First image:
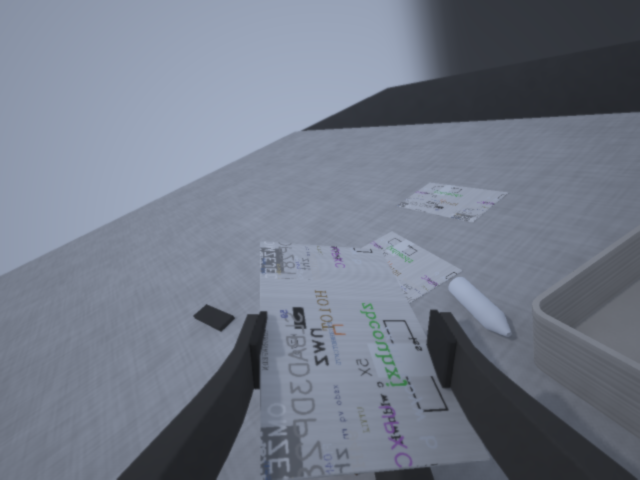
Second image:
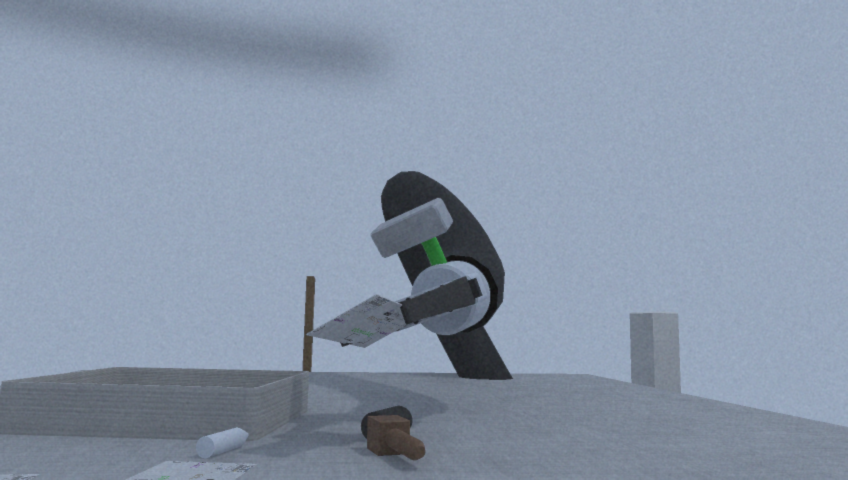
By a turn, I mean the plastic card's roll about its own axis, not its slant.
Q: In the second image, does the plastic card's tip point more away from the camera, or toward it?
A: Toward

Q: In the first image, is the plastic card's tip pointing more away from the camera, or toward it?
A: Away

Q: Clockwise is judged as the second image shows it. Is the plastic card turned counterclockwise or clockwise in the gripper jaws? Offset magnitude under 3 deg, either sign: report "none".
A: Counterclockwise

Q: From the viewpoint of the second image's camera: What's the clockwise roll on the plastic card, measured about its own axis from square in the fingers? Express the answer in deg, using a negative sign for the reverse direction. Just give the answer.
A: -12
